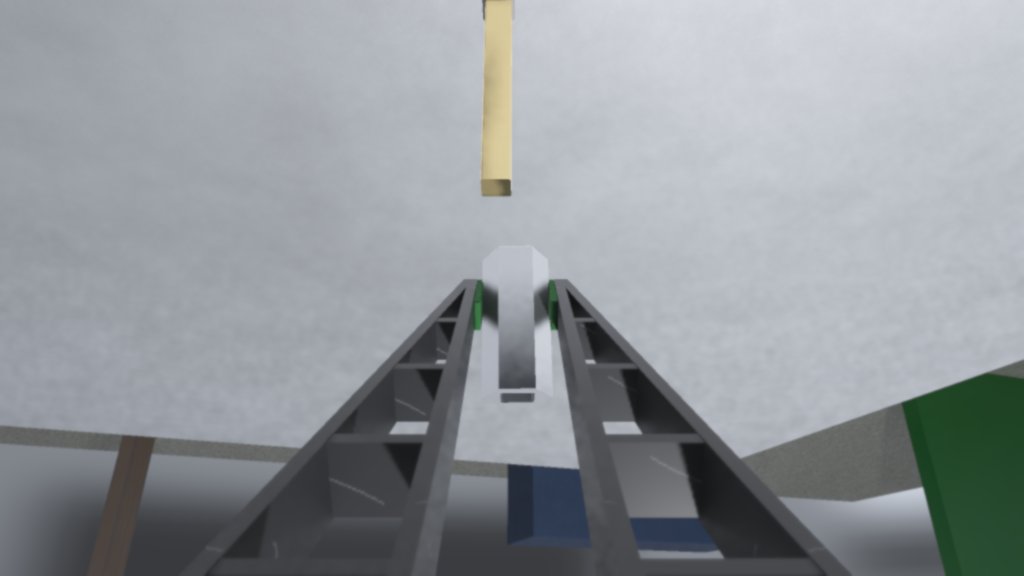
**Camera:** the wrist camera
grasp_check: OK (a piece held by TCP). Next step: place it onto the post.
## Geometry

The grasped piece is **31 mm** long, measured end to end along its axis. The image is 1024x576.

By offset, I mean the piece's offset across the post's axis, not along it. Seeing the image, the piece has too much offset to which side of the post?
The right
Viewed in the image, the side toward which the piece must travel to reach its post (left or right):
Left
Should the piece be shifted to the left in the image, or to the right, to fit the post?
It should be shifted to the left.
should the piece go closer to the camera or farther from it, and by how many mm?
closer to the camera, 9.9 mm
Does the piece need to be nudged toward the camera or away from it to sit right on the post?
Toward it
